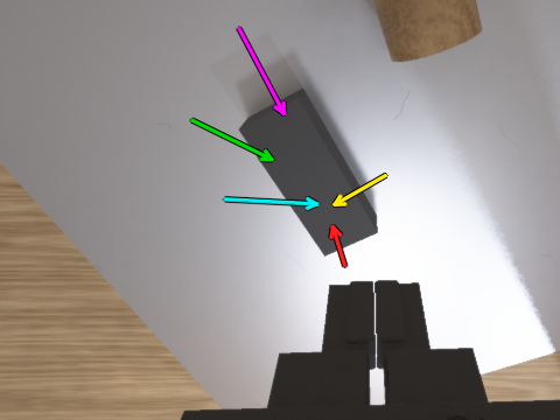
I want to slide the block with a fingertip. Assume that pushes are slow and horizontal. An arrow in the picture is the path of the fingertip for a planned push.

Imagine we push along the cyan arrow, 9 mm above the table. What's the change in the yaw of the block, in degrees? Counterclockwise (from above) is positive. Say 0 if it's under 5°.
30

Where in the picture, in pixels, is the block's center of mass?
(314, 176)

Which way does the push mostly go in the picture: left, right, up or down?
right

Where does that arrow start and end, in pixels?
From (225, 199) to (316, 204)
